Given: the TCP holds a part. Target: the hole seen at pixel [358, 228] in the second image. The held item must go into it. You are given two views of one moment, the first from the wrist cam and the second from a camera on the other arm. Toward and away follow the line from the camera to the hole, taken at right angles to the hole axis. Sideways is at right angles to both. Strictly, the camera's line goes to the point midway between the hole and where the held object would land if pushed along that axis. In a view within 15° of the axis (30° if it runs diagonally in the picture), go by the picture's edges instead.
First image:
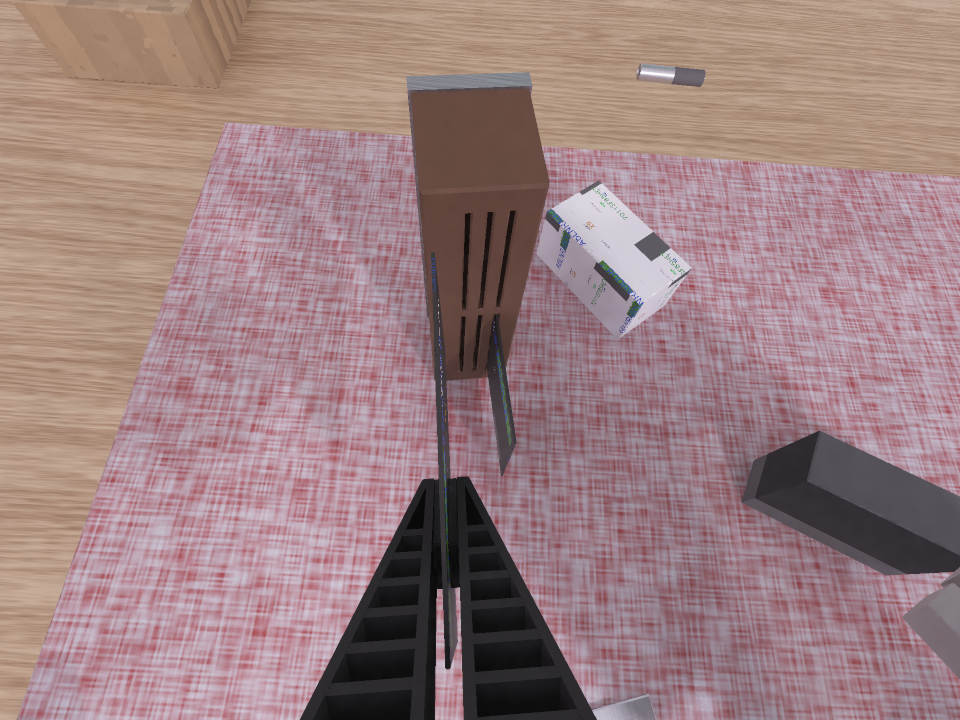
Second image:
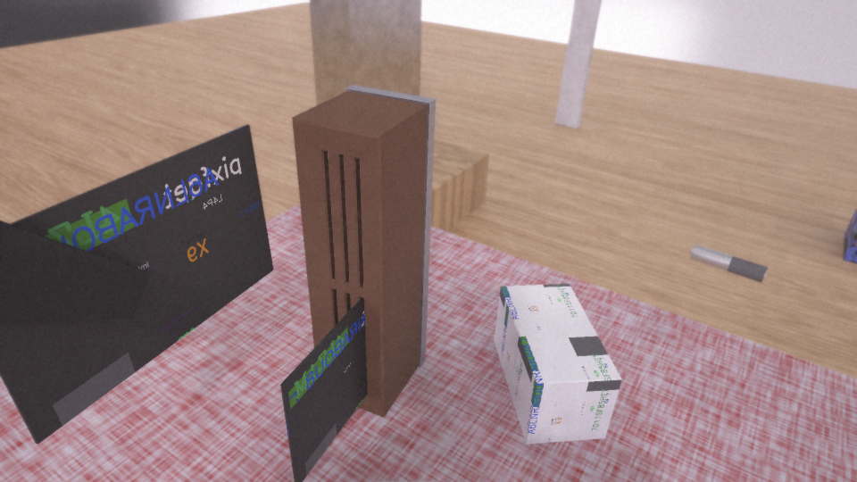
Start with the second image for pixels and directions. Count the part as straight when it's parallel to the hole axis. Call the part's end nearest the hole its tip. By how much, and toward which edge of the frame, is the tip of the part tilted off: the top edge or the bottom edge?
2° toward the bottom edge
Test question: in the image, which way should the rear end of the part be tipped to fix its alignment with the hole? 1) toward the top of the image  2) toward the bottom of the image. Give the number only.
2
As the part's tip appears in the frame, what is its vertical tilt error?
Tip tilted down
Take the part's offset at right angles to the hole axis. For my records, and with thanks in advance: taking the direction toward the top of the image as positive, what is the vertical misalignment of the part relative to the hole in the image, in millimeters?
+27.3 mm
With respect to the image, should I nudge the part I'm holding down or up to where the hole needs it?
down
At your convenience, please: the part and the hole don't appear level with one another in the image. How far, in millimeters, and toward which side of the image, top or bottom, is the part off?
Toward the top, 27.3 mm
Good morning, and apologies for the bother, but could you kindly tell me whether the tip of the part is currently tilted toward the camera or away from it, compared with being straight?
Toward
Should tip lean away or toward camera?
away
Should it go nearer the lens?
Yes
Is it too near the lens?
No
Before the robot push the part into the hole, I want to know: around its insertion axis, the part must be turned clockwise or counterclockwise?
Clockwise
